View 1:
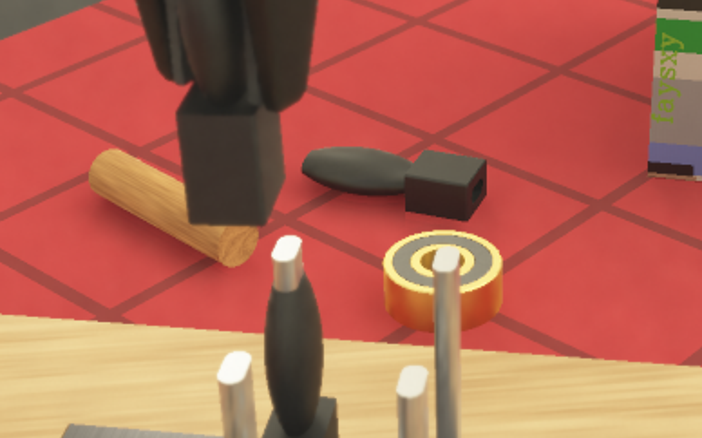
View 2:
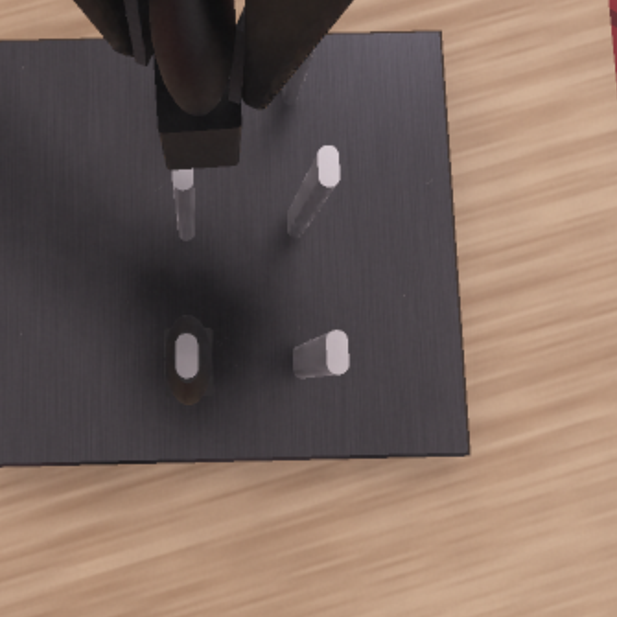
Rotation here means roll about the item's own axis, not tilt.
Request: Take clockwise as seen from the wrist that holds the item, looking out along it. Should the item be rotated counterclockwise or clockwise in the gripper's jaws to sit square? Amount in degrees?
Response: 27° clockwise
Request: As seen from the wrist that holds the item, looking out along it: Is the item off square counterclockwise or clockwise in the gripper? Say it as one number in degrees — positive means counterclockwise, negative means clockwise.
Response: 27
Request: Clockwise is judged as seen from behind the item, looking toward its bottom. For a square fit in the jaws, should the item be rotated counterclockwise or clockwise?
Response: Clockwise
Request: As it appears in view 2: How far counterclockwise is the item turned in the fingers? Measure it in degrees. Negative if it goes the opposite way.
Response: 27
